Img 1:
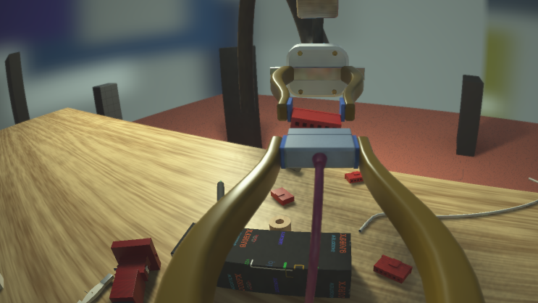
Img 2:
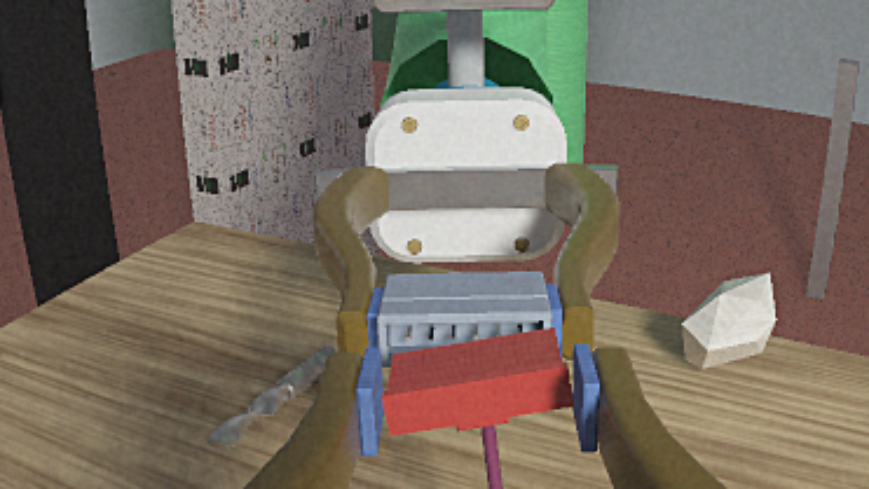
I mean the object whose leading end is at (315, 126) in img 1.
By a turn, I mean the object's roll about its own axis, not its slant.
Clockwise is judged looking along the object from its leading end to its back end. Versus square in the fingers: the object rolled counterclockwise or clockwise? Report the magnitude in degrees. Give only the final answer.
9.1° clockwise

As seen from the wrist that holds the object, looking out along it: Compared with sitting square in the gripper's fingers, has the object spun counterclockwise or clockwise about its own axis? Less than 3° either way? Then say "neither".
Counterclockwise

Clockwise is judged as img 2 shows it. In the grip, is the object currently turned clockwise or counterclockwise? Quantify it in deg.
9.1° counterclockwise

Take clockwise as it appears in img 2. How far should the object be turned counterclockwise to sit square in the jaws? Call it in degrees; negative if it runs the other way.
-9.1
